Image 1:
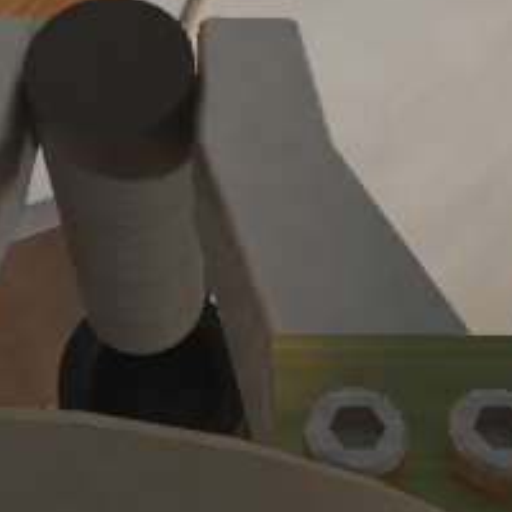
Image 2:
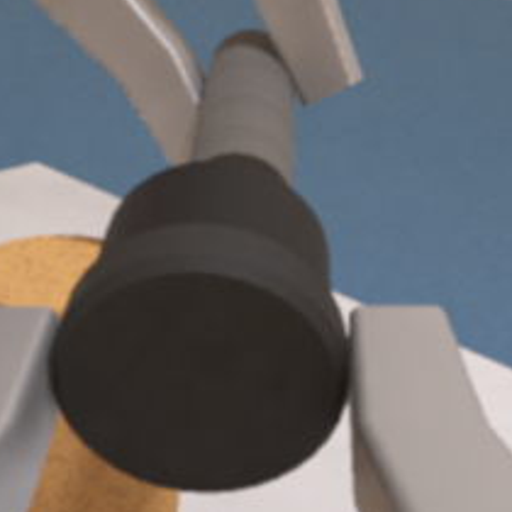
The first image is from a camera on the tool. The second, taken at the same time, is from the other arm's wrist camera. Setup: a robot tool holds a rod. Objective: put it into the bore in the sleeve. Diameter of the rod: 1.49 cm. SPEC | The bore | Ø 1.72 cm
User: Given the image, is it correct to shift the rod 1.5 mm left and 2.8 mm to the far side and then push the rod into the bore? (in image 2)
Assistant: No. That move goes the wrong way. Shift the rod 1.5 mm left and 2.8 mm to the near side. Then guide it straight in.
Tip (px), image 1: (144, 294)
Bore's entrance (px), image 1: (154, 376)
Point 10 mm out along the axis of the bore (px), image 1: (150, 350)
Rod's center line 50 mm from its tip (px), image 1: (109, 65)
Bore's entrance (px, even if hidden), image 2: (216, 263)
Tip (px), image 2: (236, 203)
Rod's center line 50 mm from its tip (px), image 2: (252, 71)
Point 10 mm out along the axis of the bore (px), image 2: (222, 222)
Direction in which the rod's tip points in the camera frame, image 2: [0.00, 0.53, -0.85]
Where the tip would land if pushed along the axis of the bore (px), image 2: (227, 285)
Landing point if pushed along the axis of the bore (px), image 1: (152, 353)

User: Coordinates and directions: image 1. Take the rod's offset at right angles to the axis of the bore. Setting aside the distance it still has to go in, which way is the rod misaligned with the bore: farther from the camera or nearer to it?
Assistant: Farther

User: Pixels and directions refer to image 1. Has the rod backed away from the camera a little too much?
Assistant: Yes
